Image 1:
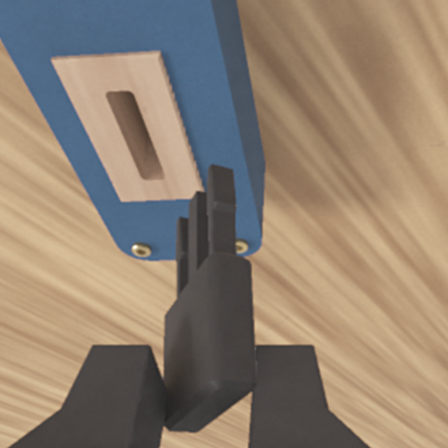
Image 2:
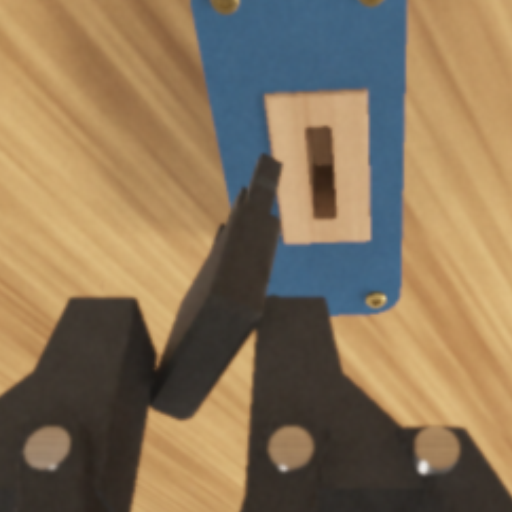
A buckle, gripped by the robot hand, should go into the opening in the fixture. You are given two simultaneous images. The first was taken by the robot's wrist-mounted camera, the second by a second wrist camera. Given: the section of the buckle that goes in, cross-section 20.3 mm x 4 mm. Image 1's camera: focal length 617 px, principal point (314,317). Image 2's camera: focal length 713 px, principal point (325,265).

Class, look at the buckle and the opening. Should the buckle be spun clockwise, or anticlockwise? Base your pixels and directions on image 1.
anticlockwise
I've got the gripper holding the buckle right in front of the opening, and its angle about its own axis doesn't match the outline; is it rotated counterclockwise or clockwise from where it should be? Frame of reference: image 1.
It's rotated 32° clockwise from where it should be.
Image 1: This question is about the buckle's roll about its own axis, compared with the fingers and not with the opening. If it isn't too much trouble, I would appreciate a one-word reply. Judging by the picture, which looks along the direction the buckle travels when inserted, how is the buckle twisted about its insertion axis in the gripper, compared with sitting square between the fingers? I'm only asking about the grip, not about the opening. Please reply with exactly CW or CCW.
CW
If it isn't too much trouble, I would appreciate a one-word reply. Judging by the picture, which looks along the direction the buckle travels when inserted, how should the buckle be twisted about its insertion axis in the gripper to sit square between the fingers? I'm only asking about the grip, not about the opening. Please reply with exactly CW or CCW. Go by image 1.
CCW
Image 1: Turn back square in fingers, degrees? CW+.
-29°
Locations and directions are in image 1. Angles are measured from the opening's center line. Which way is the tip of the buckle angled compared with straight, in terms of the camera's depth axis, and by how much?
Toward the camera, 4°
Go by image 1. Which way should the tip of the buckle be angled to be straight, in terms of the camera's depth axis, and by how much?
Away from the camera, 4°
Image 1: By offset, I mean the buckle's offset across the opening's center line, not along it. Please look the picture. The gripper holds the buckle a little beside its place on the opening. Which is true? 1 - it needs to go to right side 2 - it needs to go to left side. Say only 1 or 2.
2
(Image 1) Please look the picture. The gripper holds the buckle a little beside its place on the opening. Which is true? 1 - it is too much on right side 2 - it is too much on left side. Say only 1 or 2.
1
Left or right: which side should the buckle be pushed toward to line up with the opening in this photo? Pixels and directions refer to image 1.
left
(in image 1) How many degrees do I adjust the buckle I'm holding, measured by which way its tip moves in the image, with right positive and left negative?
6°
